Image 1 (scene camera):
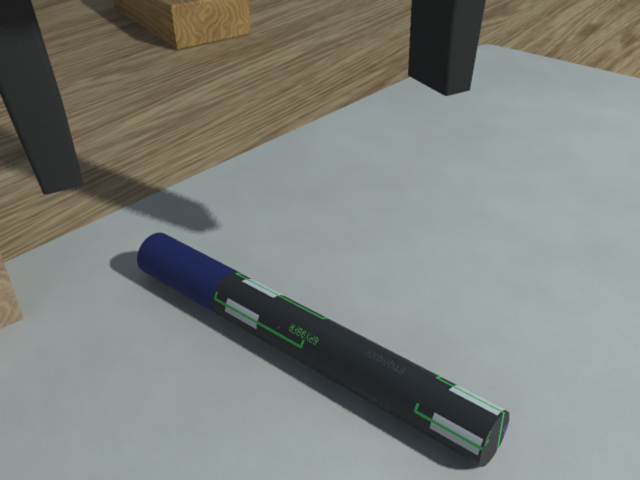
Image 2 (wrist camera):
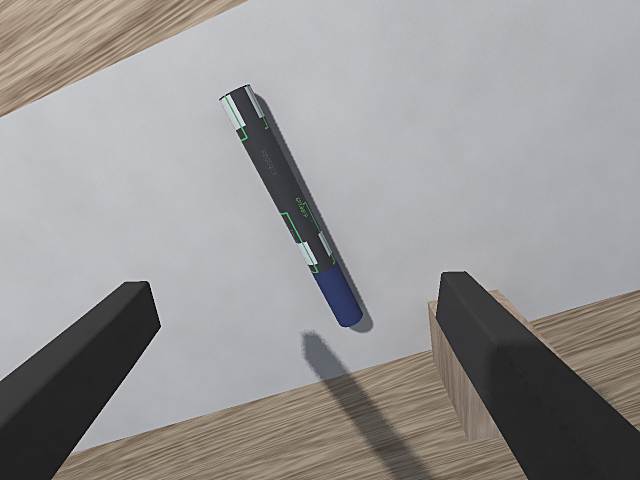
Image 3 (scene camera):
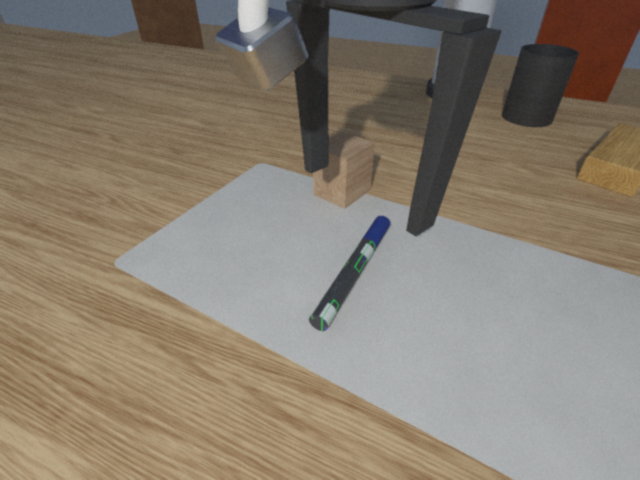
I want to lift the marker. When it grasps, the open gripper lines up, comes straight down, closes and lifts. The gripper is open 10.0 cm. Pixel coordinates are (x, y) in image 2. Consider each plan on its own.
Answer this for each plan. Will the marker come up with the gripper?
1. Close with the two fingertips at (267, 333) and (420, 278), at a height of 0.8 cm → Yes
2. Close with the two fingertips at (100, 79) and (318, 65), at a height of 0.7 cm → No
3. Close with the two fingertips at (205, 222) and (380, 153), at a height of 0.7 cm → Yes
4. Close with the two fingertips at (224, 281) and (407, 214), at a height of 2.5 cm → No
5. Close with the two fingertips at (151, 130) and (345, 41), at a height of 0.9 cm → Yes
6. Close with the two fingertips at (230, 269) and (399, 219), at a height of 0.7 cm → Yes
